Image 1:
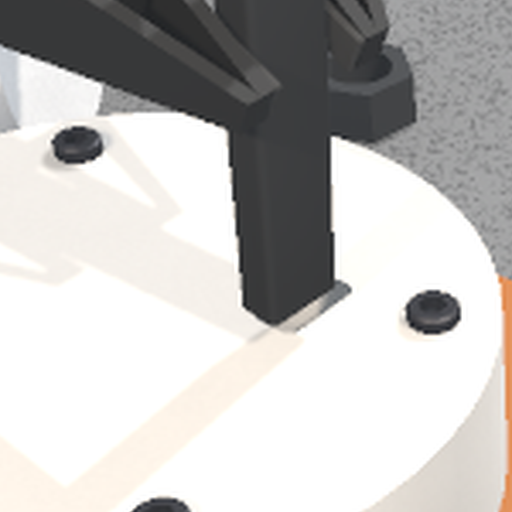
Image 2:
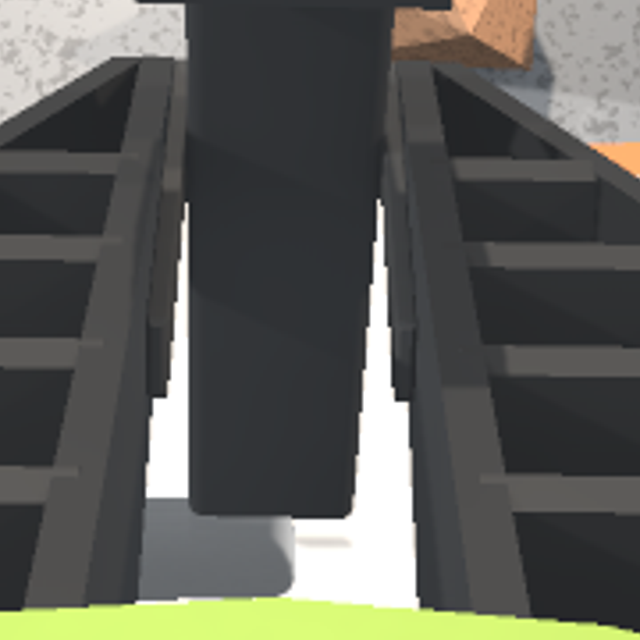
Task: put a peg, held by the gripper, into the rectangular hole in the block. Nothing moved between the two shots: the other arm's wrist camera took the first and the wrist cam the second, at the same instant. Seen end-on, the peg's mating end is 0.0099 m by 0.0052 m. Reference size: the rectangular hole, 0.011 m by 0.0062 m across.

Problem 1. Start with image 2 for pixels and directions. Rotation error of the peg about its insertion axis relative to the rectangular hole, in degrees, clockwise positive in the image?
+2
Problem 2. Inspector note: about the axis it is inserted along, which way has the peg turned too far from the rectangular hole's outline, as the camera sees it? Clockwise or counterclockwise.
clockwise
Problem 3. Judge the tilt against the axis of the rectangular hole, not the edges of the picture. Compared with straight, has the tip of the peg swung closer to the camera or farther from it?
closer
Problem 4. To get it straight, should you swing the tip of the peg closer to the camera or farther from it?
farther
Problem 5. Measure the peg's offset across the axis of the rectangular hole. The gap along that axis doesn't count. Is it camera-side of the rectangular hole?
No.
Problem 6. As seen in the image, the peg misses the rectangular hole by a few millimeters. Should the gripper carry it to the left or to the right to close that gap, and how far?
To the left, 4.1 mm
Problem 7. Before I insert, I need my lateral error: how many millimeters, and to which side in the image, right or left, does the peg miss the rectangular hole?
4.1 mm, right
